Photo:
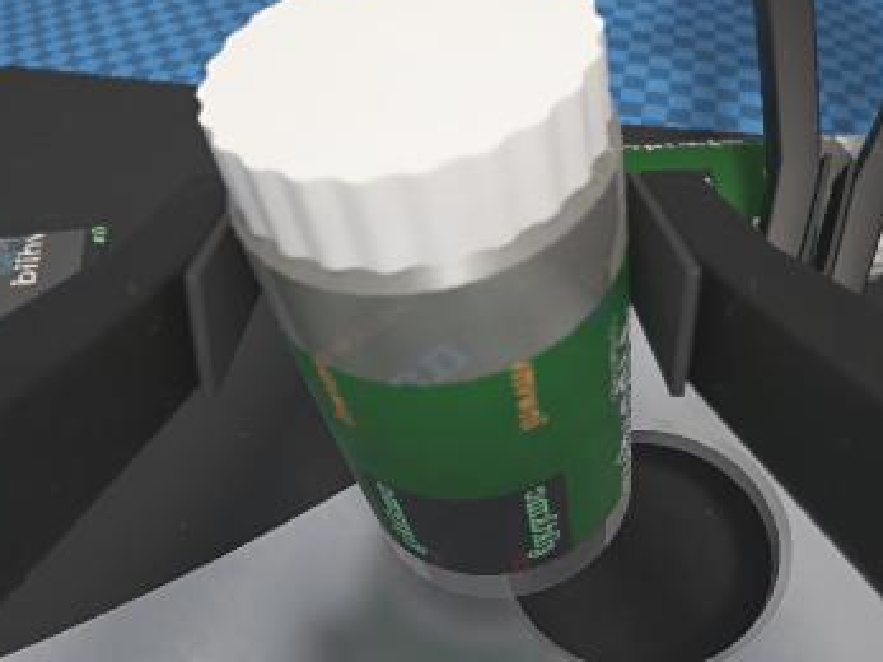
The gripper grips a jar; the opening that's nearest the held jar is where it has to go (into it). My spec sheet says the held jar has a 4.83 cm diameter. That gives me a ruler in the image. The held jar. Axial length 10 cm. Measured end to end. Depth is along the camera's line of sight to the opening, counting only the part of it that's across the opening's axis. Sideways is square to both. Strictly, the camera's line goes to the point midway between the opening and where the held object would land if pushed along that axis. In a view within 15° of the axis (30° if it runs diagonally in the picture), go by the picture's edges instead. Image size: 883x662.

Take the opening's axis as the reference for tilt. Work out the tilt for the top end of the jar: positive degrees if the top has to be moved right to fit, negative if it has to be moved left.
+8.9°
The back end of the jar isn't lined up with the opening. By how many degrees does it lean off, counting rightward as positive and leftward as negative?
-8.9°
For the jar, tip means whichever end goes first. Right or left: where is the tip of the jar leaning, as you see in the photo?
right
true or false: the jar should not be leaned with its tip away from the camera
true
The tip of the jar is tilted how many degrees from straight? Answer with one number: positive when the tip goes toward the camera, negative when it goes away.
-3.6°
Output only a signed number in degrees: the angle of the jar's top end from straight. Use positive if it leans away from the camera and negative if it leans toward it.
-3.6
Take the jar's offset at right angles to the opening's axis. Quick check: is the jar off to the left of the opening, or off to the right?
It's off to the left.
